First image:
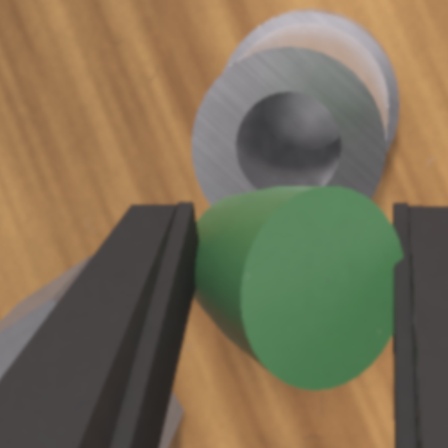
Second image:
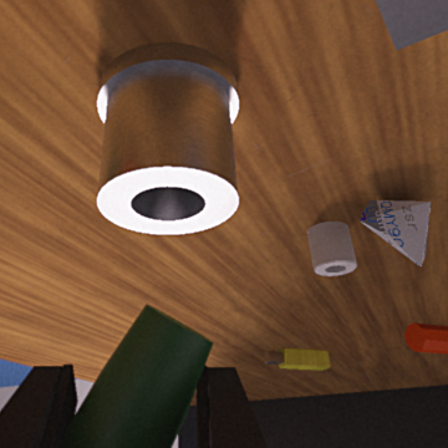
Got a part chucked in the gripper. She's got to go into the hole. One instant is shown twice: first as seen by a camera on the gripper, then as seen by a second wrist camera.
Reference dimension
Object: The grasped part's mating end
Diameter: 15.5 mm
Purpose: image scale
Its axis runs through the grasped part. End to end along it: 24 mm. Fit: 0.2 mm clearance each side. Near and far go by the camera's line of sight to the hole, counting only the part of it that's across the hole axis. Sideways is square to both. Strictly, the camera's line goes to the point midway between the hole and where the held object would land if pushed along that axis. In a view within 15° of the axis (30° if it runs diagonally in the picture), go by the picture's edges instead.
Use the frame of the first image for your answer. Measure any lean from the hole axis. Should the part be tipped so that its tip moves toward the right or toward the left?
Its tip should move toward the right.

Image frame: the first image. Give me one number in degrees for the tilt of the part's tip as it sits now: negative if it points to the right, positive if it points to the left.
+20.0°

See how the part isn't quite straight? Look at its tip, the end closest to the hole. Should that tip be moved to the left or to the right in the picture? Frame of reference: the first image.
Right

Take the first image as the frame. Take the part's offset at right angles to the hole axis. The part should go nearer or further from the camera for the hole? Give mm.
Nearer, 5.5 mm.

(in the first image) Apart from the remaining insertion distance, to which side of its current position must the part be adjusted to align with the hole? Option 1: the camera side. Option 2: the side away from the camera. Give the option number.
1

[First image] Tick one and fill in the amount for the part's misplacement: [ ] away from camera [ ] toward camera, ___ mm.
Away from camera, 5.5 mm

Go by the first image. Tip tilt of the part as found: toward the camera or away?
As found, the tip is tilted 27.9° away from the camera.
